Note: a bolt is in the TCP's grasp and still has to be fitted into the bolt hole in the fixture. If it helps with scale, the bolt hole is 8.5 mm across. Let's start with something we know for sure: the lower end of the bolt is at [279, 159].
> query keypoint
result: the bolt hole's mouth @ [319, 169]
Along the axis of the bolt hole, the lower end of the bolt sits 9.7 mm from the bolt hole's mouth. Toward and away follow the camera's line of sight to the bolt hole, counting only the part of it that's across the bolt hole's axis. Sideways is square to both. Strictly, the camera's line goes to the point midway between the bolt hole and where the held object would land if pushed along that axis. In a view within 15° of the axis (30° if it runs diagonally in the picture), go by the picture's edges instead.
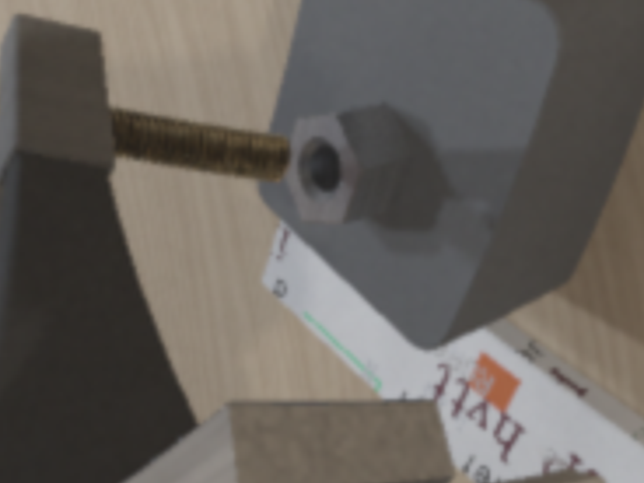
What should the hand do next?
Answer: Swing the bolt's rear end 17 degrees toward the bottom of the picture and 6 degrees nearer to the camera, pivoting on its tip. Move the bolt 3.1 mm toward the bottom of the picture and 2.1 mm further from the camera. Then guide it straight in.
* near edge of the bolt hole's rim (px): [335, 166]
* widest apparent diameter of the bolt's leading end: 47 px
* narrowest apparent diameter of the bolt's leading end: 23 px
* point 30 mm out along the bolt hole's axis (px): [169, 199]
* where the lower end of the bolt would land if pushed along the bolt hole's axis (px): [324, 150]
